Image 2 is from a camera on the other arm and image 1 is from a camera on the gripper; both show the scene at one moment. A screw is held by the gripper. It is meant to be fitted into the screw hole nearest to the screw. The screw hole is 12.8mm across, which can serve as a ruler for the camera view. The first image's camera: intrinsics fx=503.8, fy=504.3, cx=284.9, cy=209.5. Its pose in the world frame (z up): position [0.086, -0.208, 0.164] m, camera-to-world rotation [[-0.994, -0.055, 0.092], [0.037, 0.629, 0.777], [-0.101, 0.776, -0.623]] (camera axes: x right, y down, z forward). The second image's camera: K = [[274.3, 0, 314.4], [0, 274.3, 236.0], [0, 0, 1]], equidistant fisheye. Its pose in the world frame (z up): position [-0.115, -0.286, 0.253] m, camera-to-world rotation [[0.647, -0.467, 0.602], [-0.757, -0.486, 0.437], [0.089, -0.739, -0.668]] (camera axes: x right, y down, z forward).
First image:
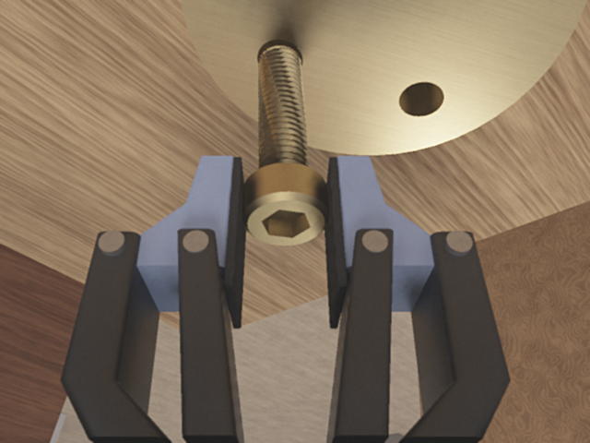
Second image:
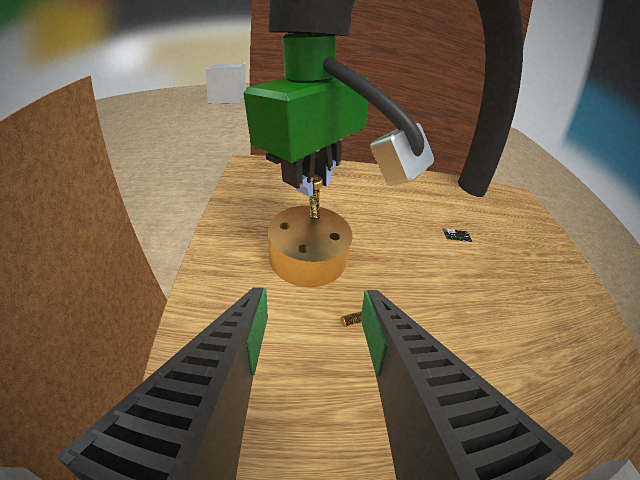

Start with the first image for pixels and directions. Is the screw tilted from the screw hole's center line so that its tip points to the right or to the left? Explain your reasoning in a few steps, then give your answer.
Tip at [279, 62]
50 mm back along its center line: [285, 204]
If it were straight, that would be at [254, 200]
The difference has a component of 30.9 px to the right
At about 4.62 px/mm, that's 30.9 / 4.62 = 6.7 mm
Its tail end leans asin(6.7 / 50) = 8° that way, so its tip points to the left
Answer: left
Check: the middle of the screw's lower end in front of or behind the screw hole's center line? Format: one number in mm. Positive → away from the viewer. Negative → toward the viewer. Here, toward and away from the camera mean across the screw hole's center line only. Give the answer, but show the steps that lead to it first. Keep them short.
The first image: tip at [279, 62], screw hole at [280, 59]
The second image: tip at [314, 215], screw hole at [315, 216]
Let g be the gap along the axis, d the offset away from the first image's camera, and s the offset to the right in the first image
s ≈ 0.1 mm
In the first image it looks 0.8 mm out along the axis: 0.58 g + 0.82 d = 0.8
In the second image it looks -0.3 mm across the axis (right is positive): -0.67 d - 0.74 s = -0.3
Solving: g = 0.9 mm, d = 0.3 mm
Answer: 0.3
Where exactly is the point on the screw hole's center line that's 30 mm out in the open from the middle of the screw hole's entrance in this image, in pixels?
[266, 133]
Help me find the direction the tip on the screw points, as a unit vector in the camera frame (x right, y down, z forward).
[-0.03, -0.79, 0.61]
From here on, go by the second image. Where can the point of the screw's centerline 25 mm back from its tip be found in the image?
[314, 199]
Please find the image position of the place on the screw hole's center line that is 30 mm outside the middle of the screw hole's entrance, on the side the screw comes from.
[317, 196]
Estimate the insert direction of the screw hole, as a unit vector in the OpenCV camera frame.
[-0.09, 0.74, 0.67]
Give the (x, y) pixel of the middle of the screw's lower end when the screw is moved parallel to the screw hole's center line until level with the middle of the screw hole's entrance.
[314, 215]
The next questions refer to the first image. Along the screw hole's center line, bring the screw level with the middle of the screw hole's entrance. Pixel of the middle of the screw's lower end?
[280, 60]
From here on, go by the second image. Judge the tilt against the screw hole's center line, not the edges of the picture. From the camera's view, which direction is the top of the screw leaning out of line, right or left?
Left
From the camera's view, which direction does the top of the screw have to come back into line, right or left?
Right
